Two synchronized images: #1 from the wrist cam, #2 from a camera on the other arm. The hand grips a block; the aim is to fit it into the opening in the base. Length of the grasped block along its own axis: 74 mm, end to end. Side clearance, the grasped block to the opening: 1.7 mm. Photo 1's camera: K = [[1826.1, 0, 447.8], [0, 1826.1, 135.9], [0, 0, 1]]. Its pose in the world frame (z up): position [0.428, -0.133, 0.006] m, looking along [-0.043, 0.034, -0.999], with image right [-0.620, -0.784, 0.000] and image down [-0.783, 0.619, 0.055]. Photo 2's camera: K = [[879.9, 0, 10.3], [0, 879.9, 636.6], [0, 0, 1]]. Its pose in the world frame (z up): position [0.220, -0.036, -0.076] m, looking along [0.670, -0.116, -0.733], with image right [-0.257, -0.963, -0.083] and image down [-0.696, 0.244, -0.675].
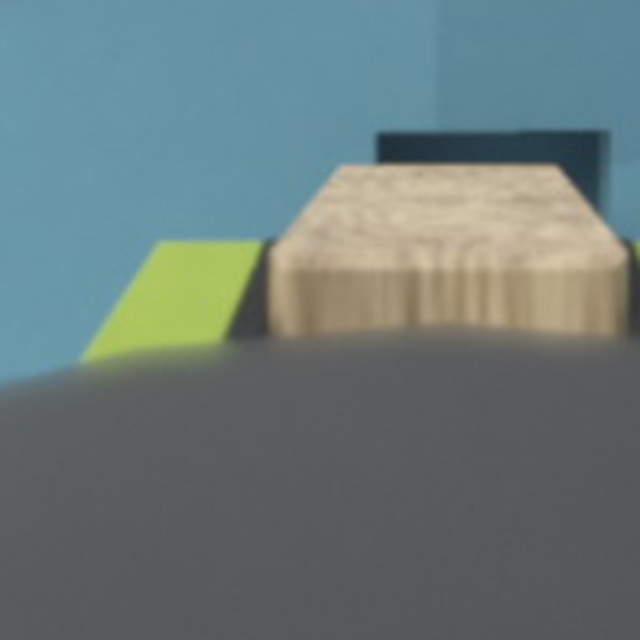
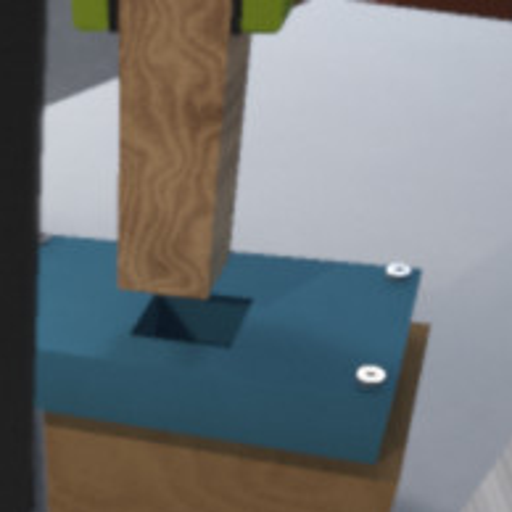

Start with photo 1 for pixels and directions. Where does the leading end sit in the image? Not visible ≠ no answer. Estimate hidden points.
(448, 272)

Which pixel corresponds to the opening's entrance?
(493, 248)

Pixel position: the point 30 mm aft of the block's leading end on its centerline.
(448, 318)

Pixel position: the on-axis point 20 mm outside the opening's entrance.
(499, 272)

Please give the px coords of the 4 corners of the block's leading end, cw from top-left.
(349, 174), (546, 174), (546, 369), (350, 369)

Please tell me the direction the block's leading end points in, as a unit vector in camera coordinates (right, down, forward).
[0.00, -0.05, 1.00]

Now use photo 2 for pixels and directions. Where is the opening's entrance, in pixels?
(192, 316)

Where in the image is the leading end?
(174, 275)

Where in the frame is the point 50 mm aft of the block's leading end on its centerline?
(187, 26)

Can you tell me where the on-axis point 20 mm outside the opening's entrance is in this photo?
(198, 234)

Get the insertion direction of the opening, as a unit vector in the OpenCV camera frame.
[0.08, 0.68, 0.73]

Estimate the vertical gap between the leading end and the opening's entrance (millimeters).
10.3 mm

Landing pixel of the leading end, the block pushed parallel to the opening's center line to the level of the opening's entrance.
(172, 316)

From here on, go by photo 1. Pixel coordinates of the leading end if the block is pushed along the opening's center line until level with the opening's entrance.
(448, 259)

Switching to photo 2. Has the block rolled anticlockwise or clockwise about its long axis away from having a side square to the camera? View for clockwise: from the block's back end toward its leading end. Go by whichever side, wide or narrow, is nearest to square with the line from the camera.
clockwise

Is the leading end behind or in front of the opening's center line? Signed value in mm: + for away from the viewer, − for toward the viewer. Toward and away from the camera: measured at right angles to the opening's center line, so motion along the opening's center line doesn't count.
0.0

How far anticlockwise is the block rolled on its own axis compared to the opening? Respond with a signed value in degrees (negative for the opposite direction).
-1

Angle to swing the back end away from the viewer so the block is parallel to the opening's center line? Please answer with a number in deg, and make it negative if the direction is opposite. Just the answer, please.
0

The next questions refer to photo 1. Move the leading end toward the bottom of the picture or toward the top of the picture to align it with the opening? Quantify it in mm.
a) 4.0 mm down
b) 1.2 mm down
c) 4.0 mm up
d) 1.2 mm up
d

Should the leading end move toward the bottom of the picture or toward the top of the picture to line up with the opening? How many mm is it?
up, 1.2 mm
